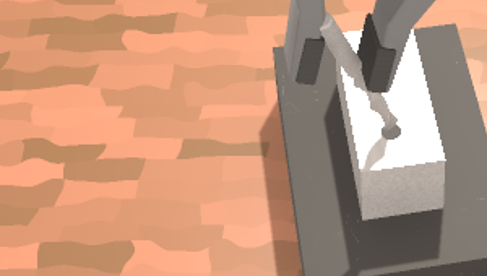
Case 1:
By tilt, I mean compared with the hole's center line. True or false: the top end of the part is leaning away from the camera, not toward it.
False
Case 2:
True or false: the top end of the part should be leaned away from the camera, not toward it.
True
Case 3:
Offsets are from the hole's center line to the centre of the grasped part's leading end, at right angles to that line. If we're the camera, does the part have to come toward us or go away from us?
toward us
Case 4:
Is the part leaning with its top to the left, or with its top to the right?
Top to the left
